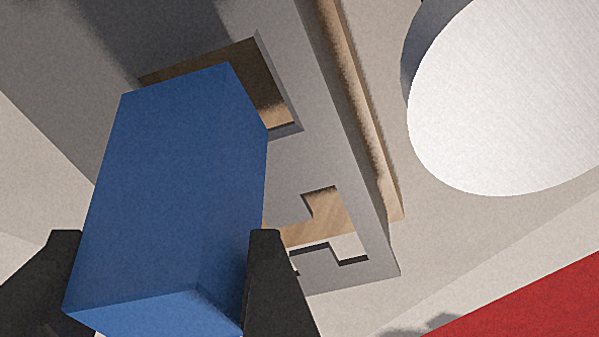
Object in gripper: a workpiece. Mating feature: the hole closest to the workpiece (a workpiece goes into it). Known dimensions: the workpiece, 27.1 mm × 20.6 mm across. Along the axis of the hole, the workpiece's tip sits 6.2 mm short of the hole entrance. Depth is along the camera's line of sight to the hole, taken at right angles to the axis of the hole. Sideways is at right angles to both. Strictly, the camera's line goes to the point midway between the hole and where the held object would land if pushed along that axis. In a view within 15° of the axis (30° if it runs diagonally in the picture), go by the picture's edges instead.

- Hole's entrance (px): (219, 105)

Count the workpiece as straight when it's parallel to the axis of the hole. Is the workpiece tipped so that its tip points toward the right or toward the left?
Its tip points toward the left.

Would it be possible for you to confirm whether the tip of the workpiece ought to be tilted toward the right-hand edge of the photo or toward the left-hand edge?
It ought to be tilted toward the right-hand edge.
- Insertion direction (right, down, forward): [-0.03, -0.81, 0.58]

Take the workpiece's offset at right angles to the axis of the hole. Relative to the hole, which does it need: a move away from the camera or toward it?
away

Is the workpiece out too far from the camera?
No
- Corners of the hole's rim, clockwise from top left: (135, 81), (252, 39), (295, 126), (191, 158)
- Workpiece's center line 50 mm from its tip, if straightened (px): (160, 276)

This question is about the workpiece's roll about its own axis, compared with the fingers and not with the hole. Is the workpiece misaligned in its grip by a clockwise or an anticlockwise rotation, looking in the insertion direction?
Anticlockwise
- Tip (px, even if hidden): (198, 111)
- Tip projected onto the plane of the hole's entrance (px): (202, 96)
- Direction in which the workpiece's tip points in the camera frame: [-0.02, -0.87, 0.49]

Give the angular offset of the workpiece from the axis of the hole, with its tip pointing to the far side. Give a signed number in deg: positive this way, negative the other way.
-6

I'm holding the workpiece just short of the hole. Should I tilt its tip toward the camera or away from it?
Away from the camera.
